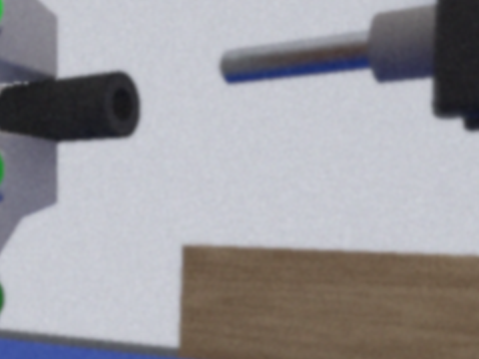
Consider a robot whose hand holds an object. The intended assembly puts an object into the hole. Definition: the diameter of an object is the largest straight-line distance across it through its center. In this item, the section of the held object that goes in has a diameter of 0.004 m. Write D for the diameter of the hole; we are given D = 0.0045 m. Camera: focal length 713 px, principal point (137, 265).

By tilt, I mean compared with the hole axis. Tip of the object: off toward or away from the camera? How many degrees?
Away, 2.1°
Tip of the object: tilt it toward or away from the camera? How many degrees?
Toward, 2.1°
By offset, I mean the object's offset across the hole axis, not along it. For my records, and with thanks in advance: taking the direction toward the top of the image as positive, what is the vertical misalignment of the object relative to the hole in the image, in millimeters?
+3.1 mm
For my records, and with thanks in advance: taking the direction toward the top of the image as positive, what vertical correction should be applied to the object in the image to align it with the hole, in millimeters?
-3.1 mm
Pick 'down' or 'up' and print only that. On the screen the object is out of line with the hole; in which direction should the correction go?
down
